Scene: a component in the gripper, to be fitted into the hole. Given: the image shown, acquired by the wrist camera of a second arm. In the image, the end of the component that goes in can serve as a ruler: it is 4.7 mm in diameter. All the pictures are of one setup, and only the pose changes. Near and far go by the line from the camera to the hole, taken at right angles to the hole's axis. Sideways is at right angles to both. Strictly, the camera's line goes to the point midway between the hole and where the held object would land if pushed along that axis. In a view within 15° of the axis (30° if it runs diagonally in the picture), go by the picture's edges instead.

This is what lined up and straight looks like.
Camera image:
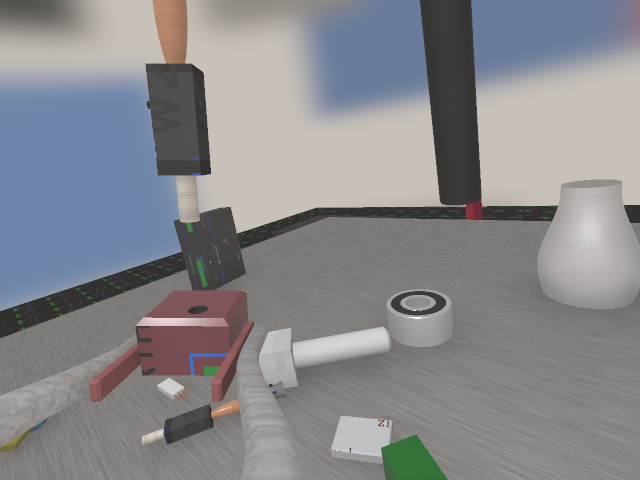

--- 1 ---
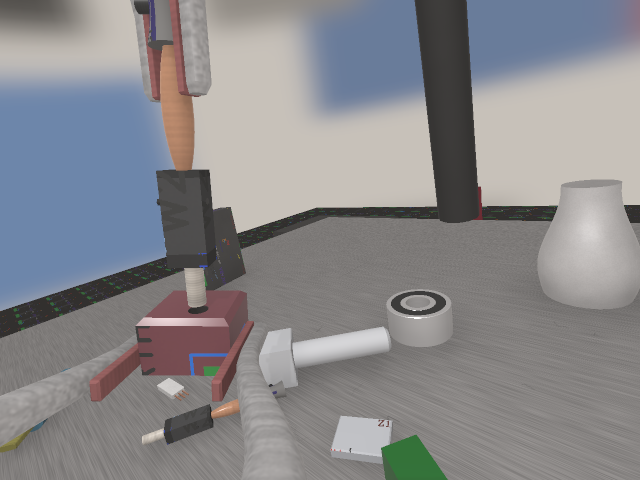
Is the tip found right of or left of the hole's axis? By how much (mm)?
0.1 mm left
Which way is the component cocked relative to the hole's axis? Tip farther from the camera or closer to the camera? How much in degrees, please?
0 degrees
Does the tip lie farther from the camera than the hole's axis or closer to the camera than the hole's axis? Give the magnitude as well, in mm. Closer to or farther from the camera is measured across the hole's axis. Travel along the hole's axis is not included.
0.1 mm farther
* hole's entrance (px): (198, 309)
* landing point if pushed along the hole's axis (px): (198, 309)
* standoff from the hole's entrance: 1.7 mm

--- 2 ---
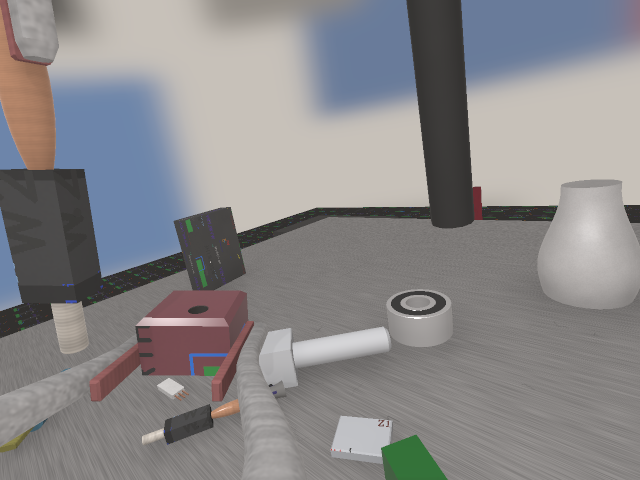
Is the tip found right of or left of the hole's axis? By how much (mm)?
25.9 mm left
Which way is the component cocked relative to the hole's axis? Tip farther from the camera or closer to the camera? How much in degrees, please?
0 degrees
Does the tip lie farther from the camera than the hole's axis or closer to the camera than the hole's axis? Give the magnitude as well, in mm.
11.3 mm closer
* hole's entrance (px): (198, 309)
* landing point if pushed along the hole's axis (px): (77, 358)
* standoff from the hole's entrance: 2.5 mm

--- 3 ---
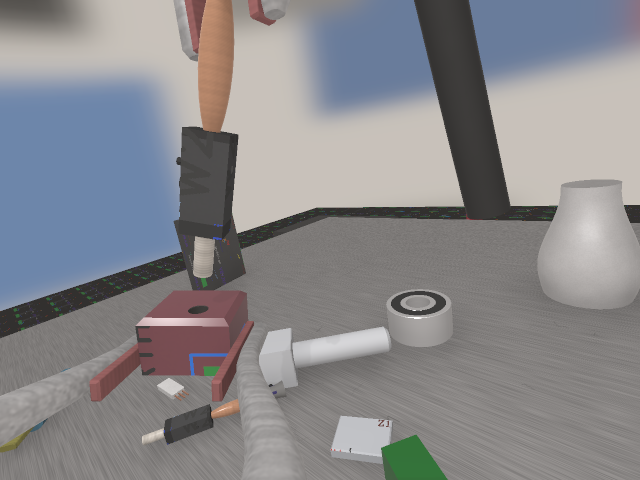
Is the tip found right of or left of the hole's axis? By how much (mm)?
1.9 mm right
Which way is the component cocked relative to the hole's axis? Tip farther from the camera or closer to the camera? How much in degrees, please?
10 degrees farther
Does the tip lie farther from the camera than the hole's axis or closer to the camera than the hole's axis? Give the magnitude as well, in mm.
3.2 mm closer
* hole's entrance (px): (198, 309)
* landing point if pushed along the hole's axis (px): (206, 313)
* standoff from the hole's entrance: 11.1 mm

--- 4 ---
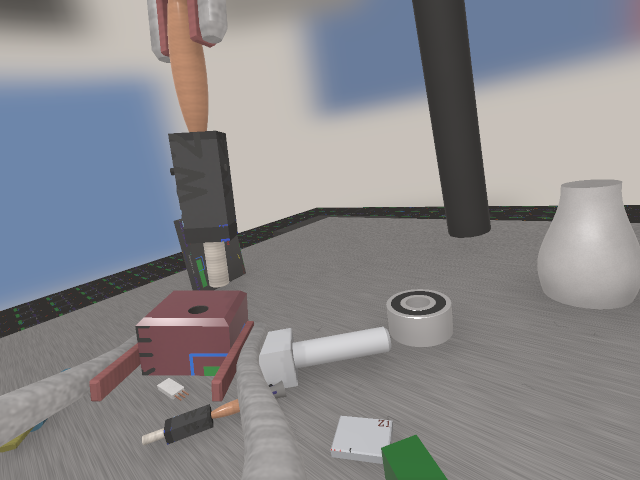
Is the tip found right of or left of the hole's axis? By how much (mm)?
5.7 mm right
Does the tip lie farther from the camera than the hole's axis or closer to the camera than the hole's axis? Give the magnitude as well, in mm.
8.7 mm closer
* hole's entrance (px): (198, 309)
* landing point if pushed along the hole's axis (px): (222, 320)
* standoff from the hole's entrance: 9.9 mm

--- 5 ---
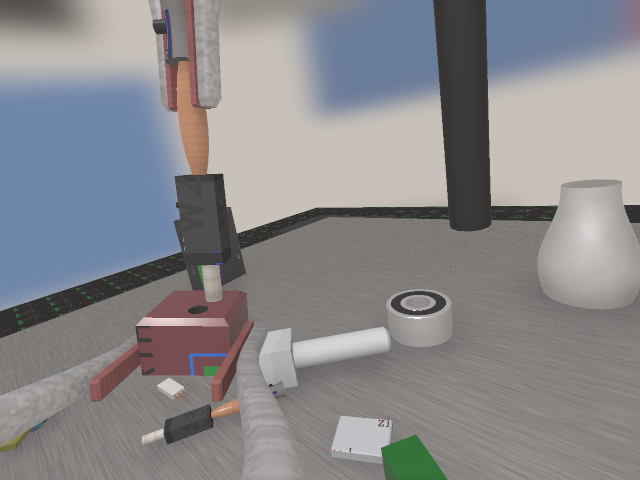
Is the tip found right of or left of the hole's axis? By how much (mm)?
4.5 mm right
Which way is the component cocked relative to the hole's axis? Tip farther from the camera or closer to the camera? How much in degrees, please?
1 degree closer
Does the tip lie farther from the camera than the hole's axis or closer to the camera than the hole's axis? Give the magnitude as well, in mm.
5.3 mm farther
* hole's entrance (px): (198, 309)
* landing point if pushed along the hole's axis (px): (214, 299)
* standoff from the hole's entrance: 0.2 mm

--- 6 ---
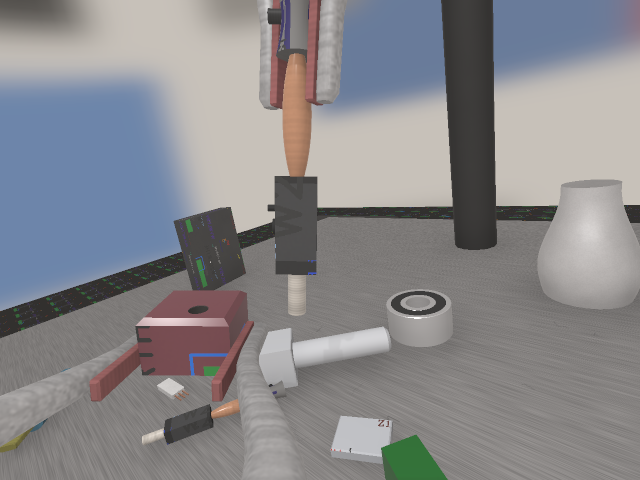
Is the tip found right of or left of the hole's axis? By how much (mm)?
25.8 mm right
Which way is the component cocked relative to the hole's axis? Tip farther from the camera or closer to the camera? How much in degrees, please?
3 degrees closer
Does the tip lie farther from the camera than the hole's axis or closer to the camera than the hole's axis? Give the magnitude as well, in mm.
8.3 mm closer
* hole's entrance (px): (198, 309)
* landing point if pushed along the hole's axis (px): (296, 313)
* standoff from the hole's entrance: 0.3 mm

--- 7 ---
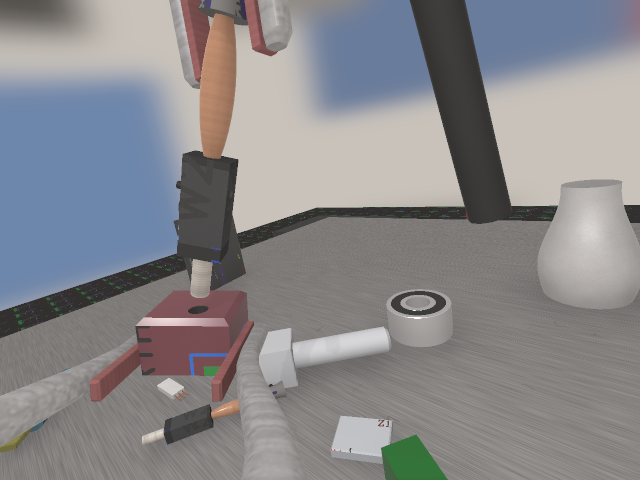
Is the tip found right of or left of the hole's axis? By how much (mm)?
0.8 mm right
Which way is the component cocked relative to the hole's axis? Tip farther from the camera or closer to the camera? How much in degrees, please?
11 degrees farther
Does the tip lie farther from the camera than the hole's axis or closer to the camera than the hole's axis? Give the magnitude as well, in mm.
3.1 mm closer
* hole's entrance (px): (198, 309)
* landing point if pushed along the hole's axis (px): (201, 313)
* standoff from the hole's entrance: 5.8 mm
